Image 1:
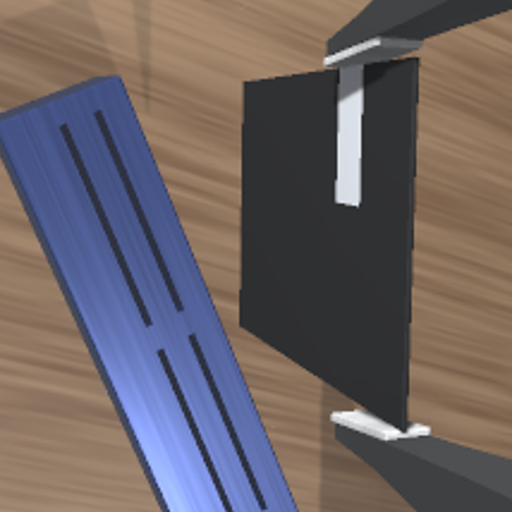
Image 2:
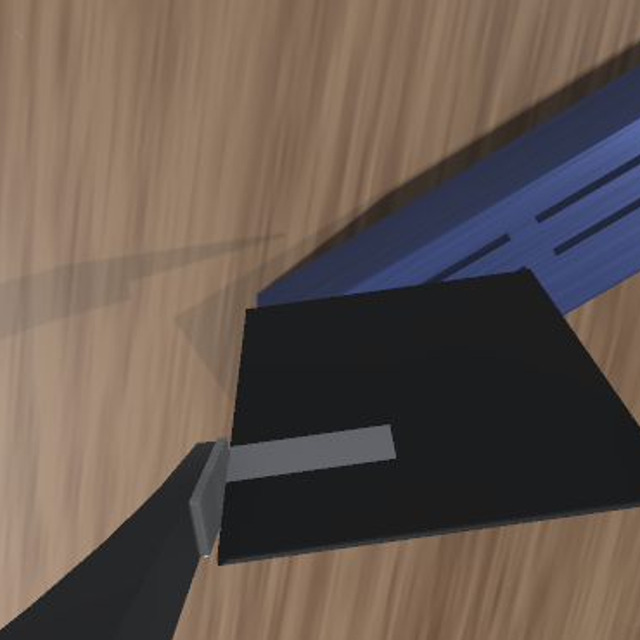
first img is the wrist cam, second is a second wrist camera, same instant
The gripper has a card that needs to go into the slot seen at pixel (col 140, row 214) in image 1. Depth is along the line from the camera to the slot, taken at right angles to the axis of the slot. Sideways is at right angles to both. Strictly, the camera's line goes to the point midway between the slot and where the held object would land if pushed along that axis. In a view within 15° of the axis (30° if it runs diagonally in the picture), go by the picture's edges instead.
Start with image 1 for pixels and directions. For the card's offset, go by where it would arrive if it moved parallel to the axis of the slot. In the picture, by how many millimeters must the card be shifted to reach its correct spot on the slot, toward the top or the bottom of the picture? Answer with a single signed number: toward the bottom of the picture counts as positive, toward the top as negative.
+5.7 mm

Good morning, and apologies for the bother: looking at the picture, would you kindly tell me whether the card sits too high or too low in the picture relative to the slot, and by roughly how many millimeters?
Too high, by 5.7 mm

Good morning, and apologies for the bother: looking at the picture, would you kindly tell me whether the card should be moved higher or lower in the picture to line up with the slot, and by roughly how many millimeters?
Lower, by 5.7 mm

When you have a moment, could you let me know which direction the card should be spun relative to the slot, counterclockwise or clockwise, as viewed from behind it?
Counterclockwise

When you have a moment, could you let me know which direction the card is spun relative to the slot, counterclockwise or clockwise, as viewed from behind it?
Clockwise

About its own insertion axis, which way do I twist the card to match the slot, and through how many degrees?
Counterclockwise, through 23 degrees.

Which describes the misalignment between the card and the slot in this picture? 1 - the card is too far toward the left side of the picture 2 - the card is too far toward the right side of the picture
2

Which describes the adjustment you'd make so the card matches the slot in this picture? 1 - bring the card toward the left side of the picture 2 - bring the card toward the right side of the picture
1

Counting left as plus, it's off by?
-15.2 mm

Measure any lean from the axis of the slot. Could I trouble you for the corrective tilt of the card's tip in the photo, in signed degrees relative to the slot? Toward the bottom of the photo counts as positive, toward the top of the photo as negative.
-2°
